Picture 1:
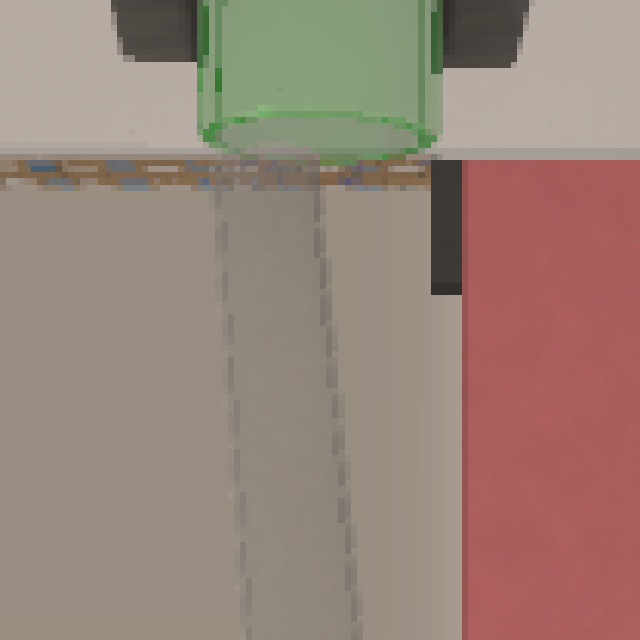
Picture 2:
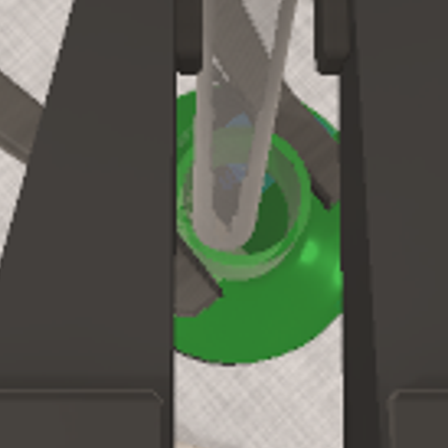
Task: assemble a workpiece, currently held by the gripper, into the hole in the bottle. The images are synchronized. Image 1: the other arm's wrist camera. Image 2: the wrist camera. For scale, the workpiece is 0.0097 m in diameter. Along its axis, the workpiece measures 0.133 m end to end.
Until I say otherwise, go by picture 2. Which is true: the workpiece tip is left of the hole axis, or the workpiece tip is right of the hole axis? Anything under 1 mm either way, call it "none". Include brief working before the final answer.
Tip at [223, 219], hole at [241, 194]
Gap along the axis ≈ 2.0 mm
Pushed straight in, it lands at [223, 220]
Its miss has a component of 18.7 px left
Scale that way ≈ 6.44 px/mm
Offset = 18.7 / 6.44 = 2.9 mm
=> left
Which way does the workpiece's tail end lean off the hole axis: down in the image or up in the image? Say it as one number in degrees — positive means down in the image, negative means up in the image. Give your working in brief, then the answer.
Tip at [223, 219]
50 mm back along its center line: [236, 107]
If it were straight, that would be at [231, 172]
The difference has a component of 66.4 px up in the image
At about 8.35 px/mm, that's 66.4 / 8.35 = 8.0 mm
Its tail end leans asin(8.0 / 50) = 9° that way, so its tip points down in the image
=> -9
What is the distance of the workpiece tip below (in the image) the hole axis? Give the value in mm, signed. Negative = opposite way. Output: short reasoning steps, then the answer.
Tip at [223, 219], hole at [241, 194]
Gap along the axis ≈ 2.0 mm
Pushed straight in, it lands at [223, 220]
Its miss has a component of 26.2 px down in the image
Scale that way ≈ 6.53 px/mm
Offset = 26.2 / 6.53 = 4.0 mm
=> 4.0
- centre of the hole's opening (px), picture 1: [318, 139]
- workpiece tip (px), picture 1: [264, 162]
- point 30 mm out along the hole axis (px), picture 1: [311, 486]
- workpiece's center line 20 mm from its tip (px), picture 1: [282, 385]
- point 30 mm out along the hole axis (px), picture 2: [249, 166]
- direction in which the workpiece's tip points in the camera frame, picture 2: [-0.01, 0.46, 0.89]
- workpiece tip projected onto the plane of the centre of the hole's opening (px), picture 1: [265, 141]
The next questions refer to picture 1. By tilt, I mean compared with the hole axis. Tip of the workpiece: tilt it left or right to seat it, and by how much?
Right by 6°
